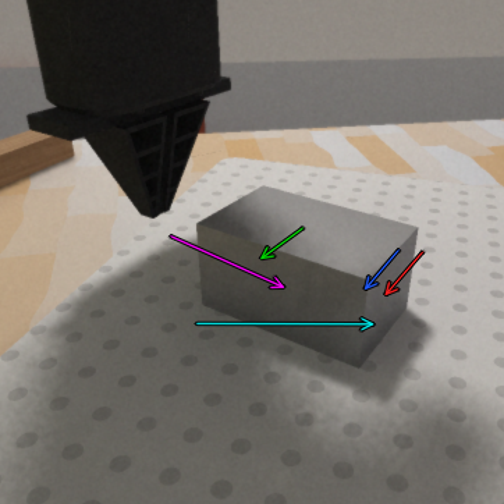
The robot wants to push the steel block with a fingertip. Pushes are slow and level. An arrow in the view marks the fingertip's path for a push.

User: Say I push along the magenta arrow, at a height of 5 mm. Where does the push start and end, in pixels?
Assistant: From (170, 236) to (282, 287)

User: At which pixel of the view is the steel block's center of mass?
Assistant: (306, 267)

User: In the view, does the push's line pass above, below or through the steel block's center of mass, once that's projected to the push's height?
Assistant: Through it

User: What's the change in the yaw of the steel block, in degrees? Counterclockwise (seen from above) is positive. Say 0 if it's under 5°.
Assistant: 0
